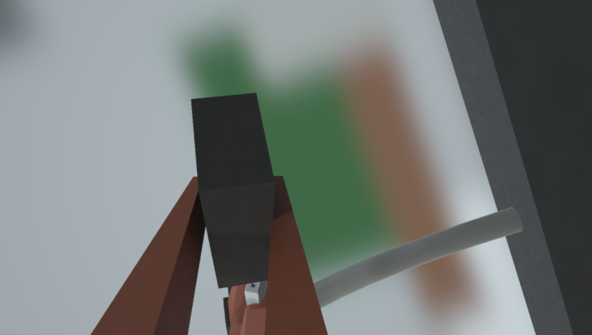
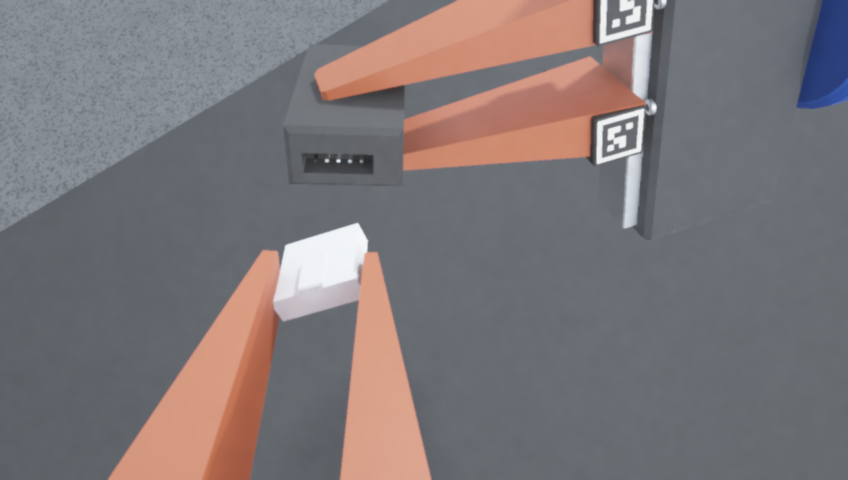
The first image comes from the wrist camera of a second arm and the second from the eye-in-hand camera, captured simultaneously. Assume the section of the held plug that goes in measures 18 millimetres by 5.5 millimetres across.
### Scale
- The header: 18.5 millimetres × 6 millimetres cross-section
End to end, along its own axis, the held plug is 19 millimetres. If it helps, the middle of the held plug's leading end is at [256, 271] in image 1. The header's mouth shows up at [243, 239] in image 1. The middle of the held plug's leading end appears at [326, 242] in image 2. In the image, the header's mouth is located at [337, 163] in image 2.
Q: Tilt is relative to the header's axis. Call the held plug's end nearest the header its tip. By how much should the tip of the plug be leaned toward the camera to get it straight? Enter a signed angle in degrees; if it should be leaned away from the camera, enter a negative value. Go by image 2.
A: -2°

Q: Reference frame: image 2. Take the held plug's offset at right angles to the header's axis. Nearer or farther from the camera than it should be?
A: farther

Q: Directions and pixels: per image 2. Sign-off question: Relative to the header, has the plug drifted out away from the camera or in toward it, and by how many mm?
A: Out away from the camera, 4.3 mm

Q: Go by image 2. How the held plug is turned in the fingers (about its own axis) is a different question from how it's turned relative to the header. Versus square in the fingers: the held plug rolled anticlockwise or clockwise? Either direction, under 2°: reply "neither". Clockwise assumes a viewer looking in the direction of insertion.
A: Anticlockwise

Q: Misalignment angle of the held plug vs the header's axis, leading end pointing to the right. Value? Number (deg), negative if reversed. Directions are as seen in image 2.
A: -1

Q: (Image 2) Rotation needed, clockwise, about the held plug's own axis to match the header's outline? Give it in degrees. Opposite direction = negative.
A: 22
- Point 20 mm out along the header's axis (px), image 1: [245, 265]
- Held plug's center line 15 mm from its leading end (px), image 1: [258, 286]
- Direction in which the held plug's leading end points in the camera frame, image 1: [0.03, -0.62, -0.78]
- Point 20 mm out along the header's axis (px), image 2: [330, 207]
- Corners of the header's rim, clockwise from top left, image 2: [301, 153], [373, 154], [373, 174], [303, 172]
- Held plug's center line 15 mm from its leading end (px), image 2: [320, 287]
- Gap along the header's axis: 27.9 mm
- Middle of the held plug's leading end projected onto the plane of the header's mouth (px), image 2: [337, 177]
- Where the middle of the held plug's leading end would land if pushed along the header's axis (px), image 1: [255, 237]
